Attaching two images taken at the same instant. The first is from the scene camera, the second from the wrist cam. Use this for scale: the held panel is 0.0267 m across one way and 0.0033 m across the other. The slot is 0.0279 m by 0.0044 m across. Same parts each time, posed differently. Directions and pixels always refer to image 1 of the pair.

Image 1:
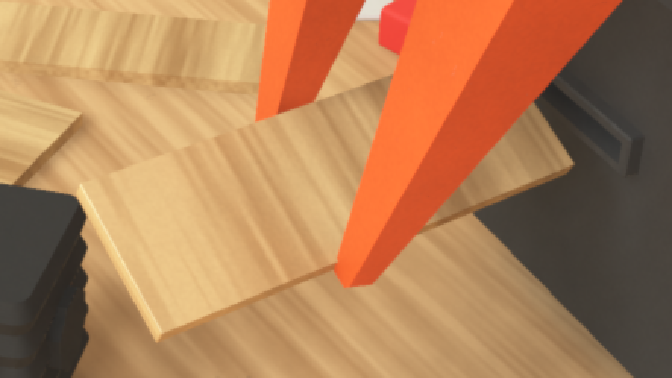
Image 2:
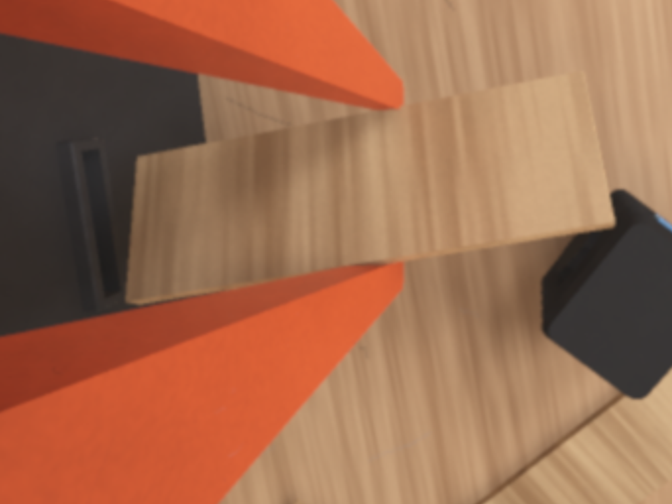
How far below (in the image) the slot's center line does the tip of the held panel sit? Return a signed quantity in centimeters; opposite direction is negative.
-0.32
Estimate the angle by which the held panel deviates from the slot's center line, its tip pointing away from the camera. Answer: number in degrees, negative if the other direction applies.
+6
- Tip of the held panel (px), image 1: (529, 105)
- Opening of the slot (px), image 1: (573, 112)
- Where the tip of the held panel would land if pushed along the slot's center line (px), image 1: (575, 93)

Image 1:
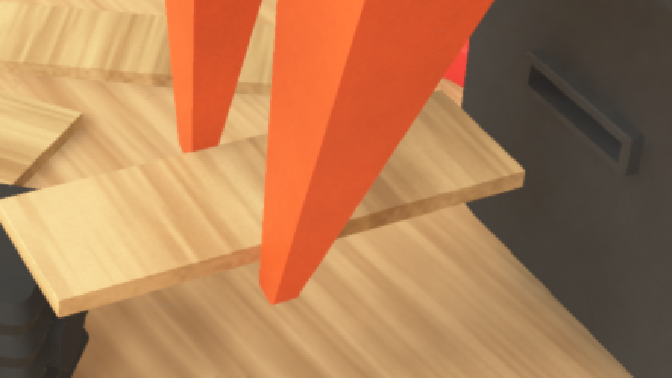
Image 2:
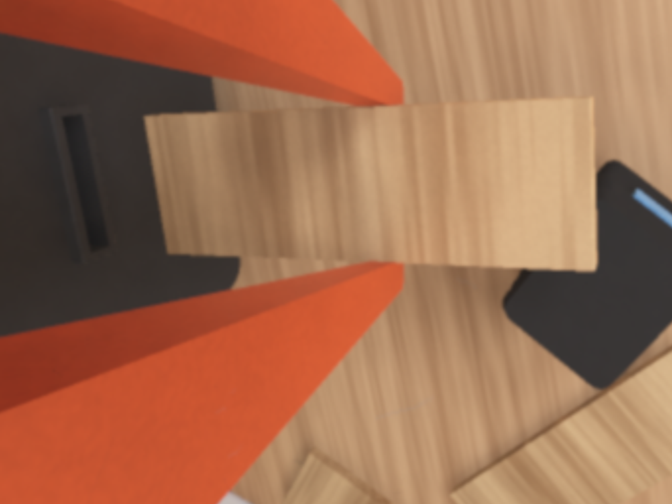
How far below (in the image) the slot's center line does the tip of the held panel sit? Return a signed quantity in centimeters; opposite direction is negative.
-0.01
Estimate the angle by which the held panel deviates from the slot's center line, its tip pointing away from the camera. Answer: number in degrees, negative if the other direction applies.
0
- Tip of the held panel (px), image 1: (482, 136)
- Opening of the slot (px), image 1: (573, 112)
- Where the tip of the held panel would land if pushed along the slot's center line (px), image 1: (572, 112)
